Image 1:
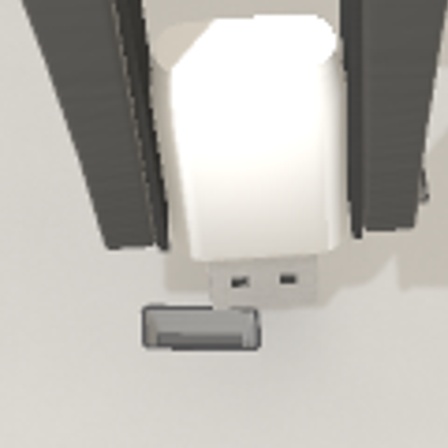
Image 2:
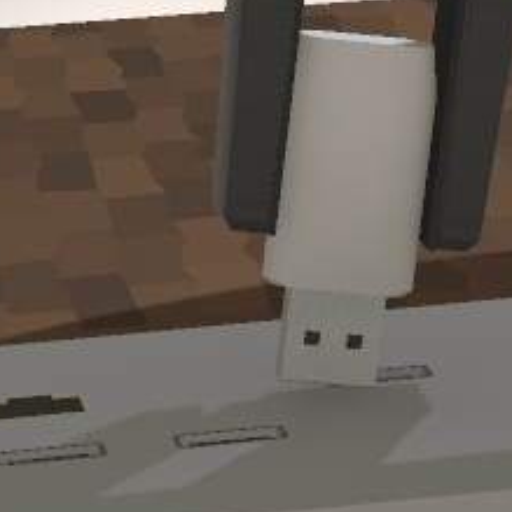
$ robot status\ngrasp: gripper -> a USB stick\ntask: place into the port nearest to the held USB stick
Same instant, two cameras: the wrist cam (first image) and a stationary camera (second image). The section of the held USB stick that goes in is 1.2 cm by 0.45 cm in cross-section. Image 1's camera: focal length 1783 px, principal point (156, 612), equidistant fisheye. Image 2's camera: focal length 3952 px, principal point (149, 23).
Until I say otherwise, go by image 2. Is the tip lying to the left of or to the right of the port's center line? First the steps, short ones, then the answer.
Tip at (325, 380), port at (377, 375)
Gap along the axis ≈ 1.2 mm
Pushed straight in, it lands at (325, 390)
Its miss has a component of 53.2 px left
Scale that way ≈ 8.05 px/mm
Offset = 53.2 / 8.05 = 6.6 mm
Answer: left
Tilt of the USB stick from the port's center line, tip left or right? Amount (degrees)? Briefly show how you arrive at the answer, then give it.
Tip at (325, 380)
30 mm back along its center line: (354, 143)
If it were straight, that would be at (310, 144)
The difference has a component of 43.2 px right
At about 8.17 px/mm, that's 43.2 / 8.17 = 5.3 mm
Its top leans asin(5.3 / 30) = 10° that way, so its tip points left
Answer: 10° left
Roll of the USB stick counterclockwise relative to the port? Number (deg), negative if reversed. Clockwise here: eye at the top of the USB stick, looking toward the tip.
-1
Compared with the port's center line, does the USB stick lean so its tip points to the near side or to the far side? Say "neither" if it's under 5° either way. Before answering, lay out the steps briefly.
If it were straight, the USB stick would be seen about 75° from end-on
It's seen about 77° from end-on
Its top leans 77 - 75 = 2° to the far side, so its tip points to the near side
Answer: neither
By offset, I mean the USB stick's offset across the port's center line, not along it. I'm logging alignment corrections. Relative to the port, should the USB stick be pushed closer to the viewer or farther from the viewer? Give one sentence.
It should be pushed farther from the viewer.
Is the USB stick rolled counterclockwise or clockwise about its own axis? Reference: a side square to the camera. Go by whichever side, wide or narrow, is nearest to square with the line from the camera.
counterclockwise
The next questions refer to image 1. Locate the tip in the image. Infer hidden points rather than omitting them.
(265, 290)
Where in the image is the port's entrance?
(201, 327)
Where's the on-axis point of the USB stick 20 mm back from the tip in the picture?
(256, 188)
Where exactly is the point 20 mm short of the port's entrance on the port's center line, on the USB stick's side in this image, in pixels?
(221, 224)
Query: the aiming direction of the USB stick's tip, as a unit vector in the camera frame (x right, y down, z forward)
[0.10, 0.37, 0.92]
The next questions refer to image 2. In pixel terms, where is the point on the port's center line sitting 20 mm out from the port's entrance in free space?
(369, 220)
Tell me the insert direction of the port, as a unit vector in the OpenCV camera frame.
[0.07, 0.98, 0.17]
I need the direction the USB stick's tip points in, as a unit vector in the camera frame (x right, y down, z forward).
[-0.11, 0.98, 0.13]
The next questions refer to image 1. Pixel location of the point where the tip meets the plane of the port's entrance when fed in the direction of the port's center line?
(263, 296)
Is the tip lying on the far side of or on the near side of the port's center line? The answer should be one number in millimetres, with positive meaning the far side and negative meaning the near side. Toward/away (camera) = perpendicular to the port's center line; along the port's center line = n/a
+6.0
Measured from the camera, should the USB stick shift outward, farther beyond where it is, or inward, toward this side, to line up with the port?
Inward
